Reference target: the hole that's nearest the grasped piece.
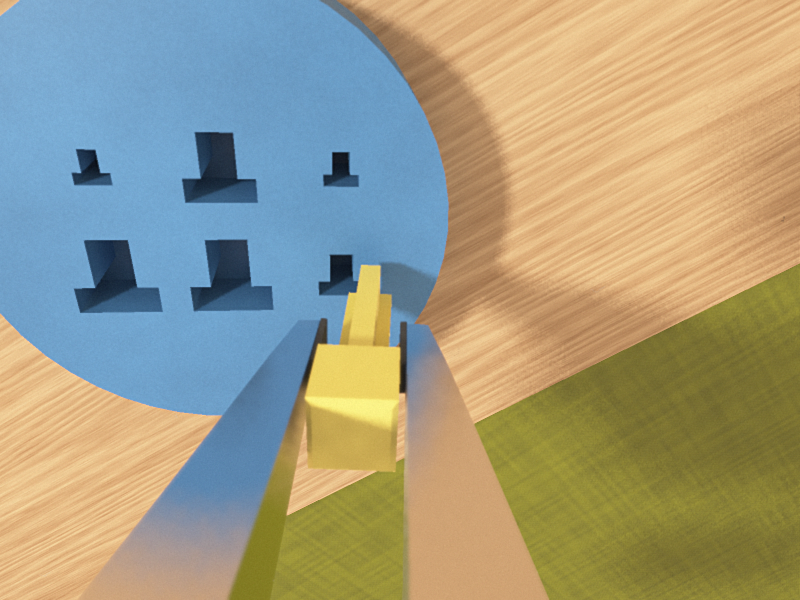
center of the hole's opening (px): (341, 275)
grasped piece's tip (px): (370, 285)
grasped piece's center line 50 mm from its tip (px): (354, 413)
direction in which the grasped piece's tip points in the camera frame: [0.01, -0.46, 0.89]
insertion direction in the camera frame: [-0.10, -0.51, 0.85]
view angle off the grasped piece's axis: 26°
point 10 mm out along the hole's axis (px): (342, 295)
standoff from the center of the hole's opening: 6.5 mm
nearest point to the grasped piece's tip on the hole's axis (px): (342, 288)
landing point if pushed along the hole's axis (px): (369, 272)
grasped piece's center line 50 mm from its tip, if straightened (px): (387, 427)
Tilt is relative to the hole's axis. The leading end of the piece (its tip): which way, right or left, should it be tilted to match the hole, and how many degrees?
Left, 6°
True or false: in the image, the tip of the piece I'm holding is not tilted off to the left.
True
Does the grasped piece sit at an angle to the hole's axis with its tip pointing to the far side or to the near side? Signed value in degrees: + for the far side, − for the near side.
4
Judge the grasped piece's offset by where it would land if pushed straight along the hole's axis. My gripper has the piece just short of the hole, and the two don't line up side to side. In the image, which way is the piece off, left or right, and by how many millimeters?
Right, 6.8 mm
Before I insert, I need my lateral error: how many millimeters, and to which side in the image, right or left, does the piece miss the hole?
6.8 mm, right
